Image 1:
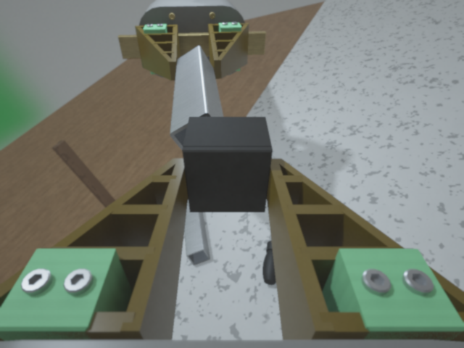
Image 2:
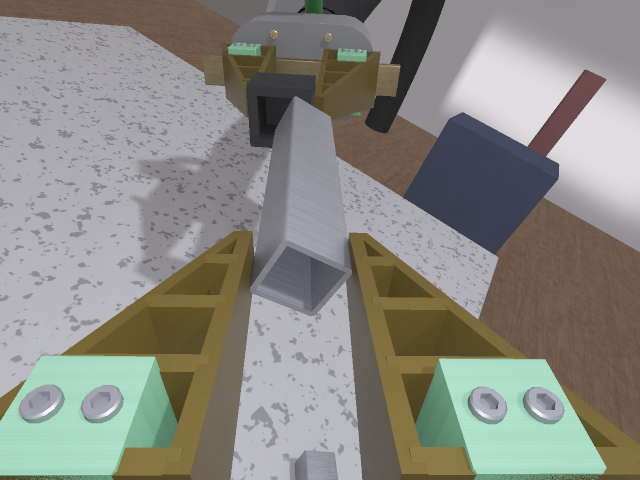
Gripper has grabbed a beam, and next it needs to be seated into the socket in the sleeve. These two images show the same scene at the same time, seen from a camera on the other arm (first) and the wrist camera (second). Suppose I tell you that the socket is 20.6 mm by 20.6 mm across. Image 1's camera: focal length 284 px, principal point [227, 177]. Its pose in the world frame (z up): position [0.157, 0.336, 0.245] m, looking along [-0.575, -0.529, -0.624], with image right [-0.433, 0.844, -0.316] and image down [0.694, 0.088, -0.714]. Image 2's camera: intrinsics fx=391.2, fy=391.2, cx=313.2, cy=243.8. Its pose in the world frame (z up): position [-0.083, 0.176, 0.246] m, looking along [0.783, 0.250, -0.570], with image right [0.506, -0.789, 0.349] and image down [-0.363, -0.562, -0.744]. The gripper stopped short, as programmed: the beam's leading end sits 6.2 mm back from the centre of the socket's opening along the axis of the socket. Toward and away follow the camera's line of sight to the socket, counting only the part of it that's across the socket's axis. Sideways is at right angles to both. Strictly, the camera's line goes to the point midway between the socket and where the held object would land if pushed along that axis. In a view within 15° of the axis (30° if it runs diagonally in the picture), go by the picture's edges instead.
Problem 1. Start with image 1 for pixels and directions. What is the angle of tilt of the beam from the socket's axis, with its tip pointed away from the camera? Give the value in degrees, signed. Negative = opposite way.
-2

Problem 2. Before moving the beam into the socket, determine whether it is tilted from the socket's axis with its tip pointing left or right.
Right

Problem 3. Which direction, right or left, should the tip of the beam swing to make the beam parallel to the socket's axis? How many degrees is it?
Left, 6°

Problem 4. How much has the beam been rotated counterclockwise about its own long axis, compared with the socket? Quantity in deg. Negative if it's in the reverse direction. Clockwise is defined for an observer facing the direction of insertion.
-29

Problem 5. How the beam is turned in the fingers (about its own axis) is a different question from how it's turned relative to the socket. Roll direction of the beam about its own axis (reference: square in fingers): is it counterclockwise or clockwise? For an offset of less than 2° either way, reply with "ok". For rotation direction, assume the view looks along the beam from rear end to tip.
Clockwise
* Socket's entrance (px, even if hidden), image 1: [227, 148]
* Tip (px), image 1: [200, 140]
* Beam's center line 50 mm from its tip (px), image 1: [197, 95]
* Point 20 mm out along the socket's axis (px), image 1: [227, 124]
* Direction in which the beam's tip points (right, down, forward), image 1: [0.11, 0.62, -0.77]
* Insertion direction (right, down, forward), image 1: [0.00, 0.64, -0.77]
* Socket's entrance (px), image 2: [279, 119]
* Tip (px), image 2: [302, 125]
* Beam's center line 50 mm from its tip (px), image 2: [301, 176]
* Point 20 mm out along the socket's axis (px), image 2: [271, 134]
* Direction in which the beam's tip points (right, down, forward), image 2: [-0.02, -0.62, 0.79]
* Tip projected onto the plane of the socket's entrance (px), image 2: [304, 120]
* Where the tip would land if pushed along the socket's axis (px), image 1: [199, 147]
